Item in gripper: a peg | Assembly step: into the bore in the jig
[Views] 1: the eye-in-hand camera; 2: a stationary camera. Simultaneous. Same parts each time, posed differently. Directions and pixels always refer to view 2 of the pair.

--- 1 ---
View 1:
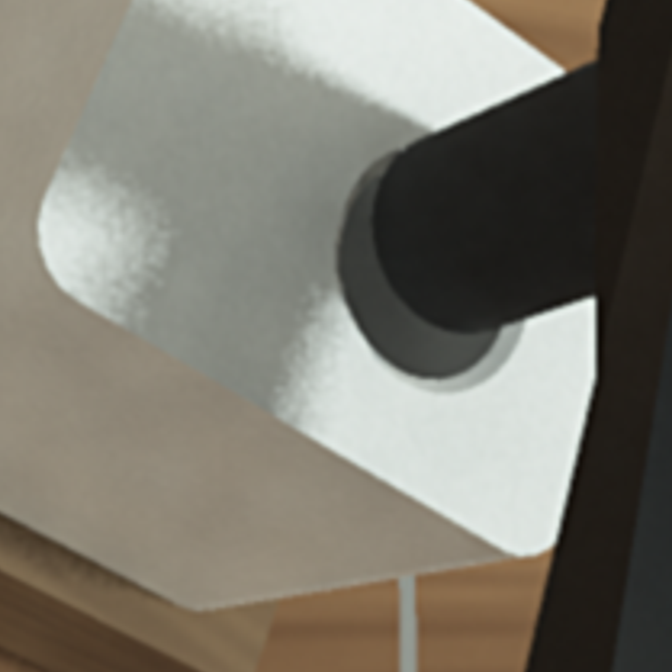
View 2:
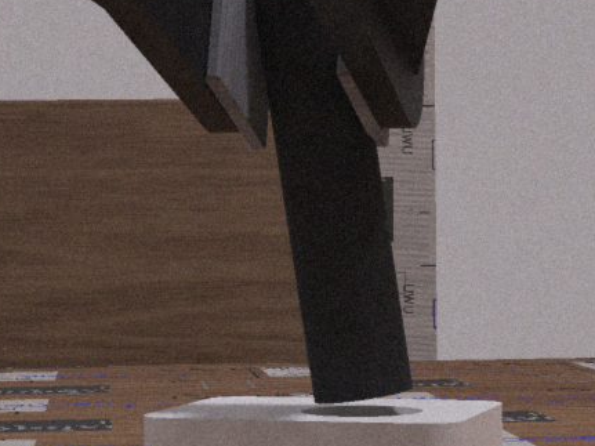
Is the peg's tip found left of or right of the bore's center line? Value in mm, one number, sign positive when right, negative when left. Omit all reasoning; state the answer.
0.3

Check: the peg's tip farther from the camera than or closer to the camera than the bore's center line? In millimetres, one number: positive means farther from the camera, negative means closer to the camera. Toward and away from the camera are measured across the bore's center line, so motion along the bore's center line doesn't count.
2.4
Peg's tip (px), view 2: [363, 394]

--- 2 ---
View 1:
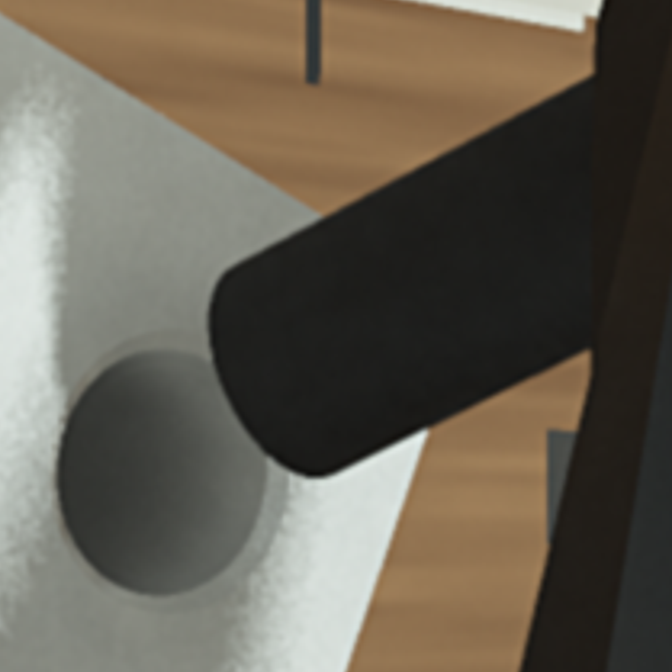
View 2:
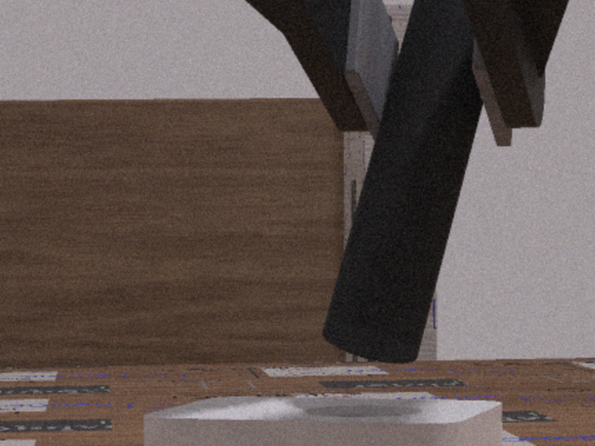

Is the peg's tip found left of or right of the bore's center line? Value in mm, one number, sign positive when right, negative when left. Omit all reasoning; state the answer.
1.3

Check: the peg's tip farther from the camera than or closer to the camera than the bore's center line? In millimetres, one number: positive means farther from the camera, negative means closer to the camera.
5.9
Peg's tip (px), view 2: [369, 344]

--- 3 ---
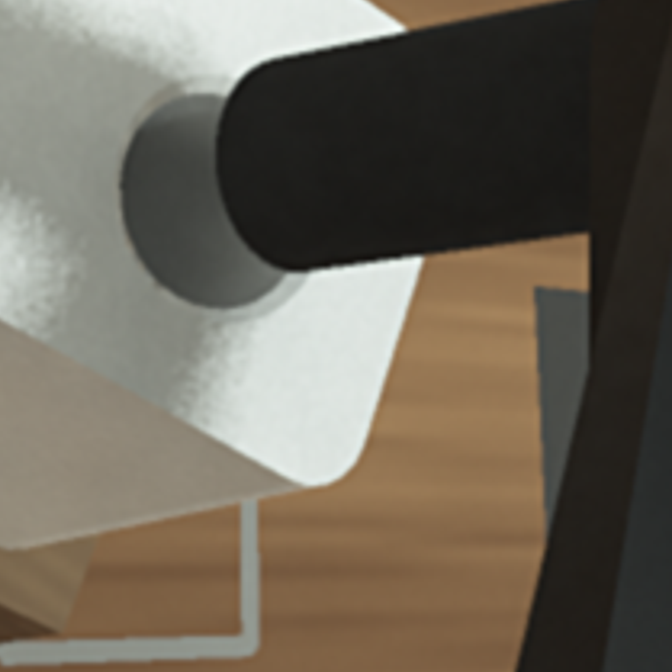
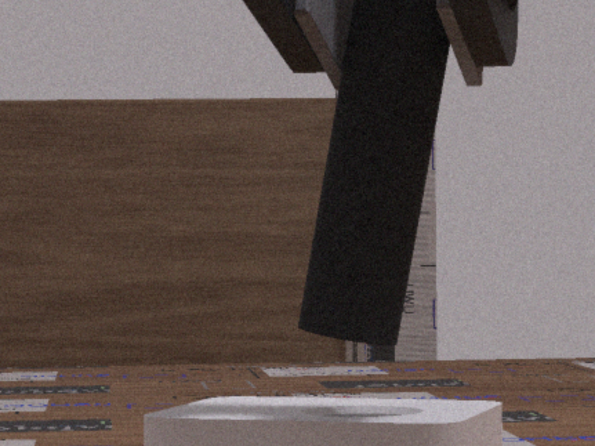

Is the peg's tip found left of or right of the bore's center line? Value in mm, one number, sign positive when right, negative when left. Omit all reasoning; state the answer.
-2.1

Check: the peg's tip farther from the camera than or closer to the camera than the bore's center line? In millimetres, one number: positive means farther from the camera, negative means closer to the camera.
-0.5
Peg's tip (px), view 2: [347, 335]

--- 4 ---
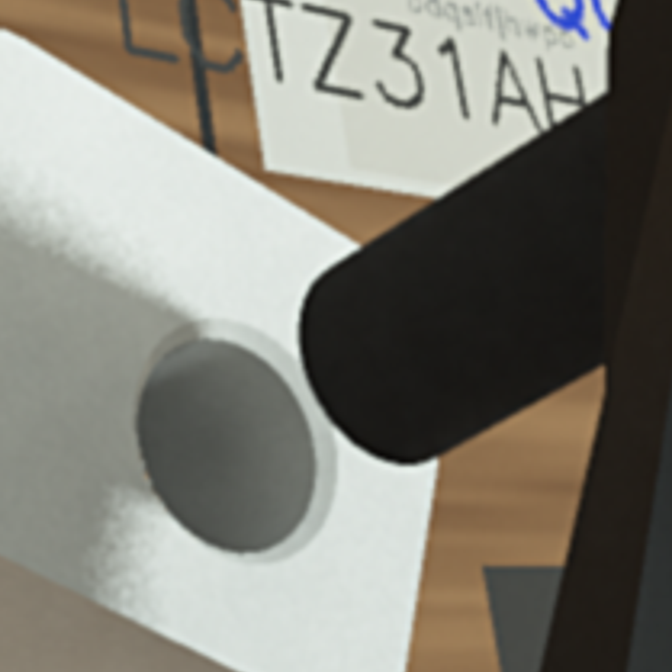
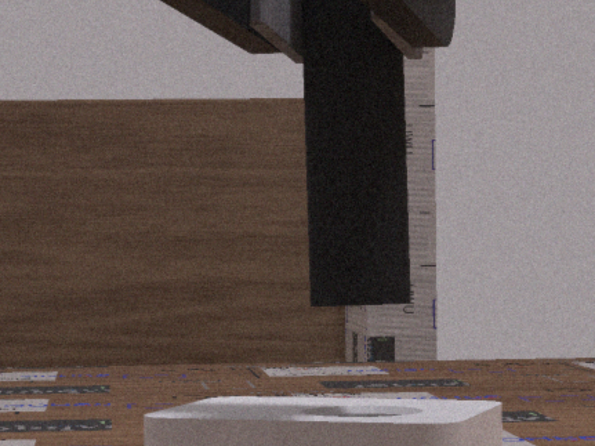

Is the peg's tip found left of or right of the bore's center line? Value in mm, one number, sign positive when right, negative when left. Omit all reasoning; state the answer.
0.0

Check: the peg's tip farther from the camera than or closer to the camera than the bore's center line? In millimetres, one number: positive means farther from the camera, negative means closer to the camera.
0.0
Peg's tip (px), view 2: [360, 304]

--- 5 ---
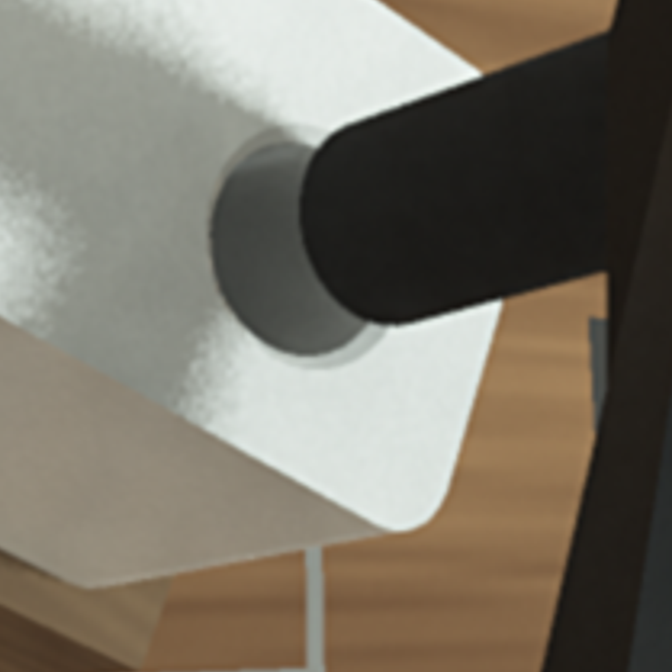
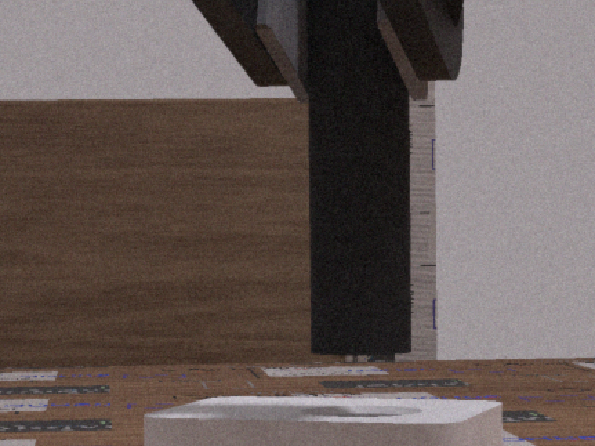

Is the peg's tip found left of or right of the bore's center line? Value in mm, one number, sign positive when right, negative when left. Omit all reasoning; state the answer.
0.0

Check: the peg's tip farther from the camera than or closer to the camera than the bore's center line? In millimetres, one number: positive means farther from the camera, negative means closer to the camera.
0.0
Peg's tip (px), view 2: [361, 352]

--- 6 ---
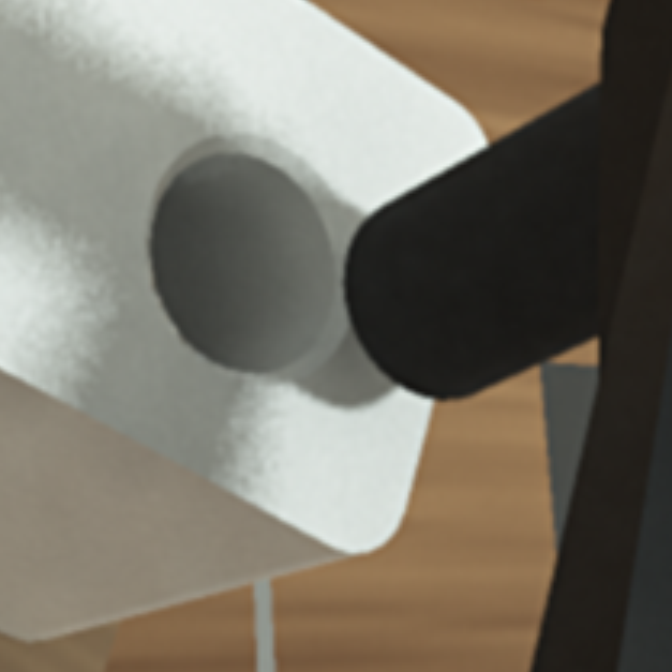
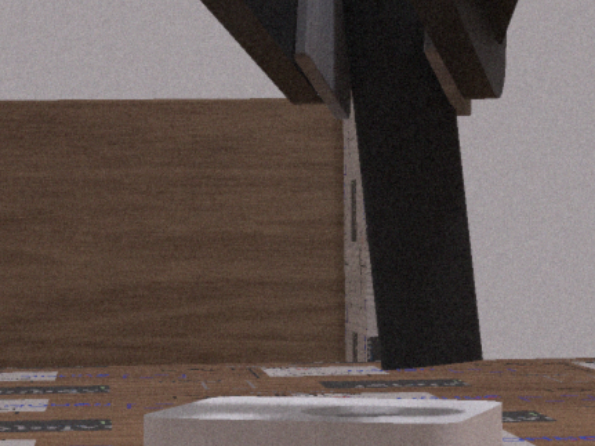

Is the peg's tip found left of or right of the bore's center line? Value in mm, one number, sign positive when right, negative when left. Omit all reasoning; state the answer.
10.6

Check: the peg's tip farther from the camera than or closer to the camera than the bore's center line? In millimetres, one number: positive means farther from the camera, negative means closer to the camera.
-2.2
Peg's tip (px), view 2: [432, 364]
